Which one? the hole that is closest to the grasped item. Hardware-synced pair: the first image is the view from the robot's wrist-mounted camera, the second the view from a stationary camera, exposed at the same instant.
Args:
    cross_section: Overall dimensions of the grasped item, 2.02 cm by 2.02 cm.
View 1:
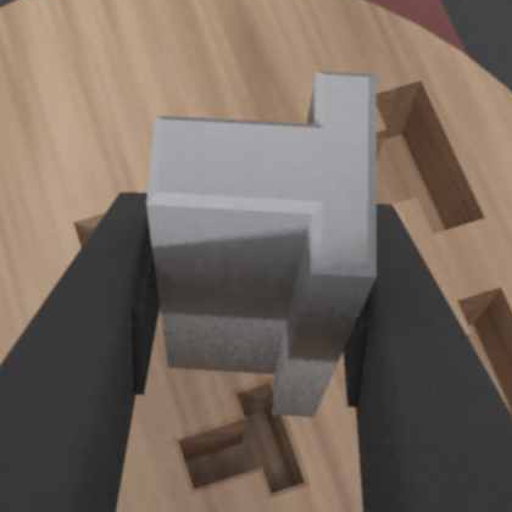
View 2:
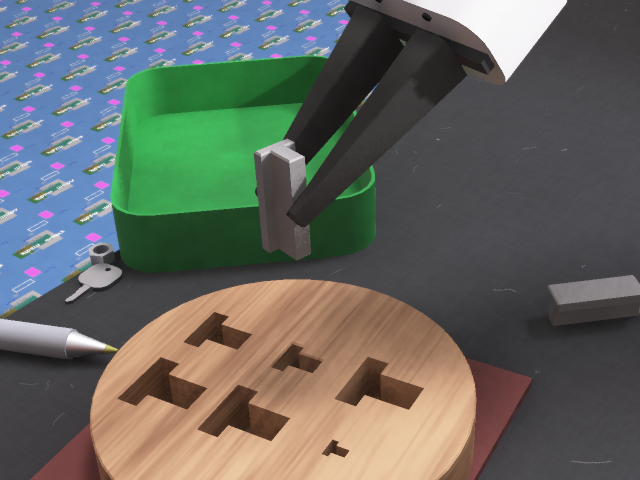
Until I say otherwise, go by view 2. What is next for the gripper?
Turn the grasped item 22 deg counterclockwise, as seen from its back end. Then push it straight in.
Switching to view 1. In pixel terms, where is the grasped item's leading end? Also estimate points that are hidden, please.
(242, 342)
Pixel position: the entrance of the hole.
(236, 447)
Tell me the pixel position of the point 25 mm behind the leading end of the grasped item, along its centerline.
(250, 280)
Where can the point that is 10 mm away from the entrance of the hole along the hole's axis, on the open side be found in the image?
(237, 437)
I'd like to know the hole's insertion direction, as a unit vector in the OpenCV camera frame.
[0.02, 0.36, 0.93]
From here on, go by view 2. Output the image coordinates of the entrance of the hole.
(299, 360)
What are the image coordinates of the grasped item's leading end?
(291, 250)
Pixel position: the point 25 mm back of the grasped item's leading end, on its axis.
(288, 206)
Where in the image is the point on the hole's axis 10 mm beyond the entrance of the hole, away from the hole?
(298, 345)
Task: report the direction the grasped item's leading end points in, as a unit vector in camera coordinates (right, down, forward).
[0.05, 0.84, 0.54]
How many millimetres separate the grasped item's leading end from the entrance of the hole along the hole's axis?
70.8 mm
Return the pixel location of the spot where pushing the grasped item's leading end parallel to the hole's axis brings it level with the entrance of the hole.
(298, 360)
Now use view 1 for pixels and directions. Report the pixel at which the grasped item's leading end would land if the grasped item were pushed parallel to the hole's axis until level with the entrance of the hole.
(235, 444)
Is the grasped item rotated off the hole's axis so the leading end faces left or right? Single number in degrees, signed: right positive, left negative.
-1
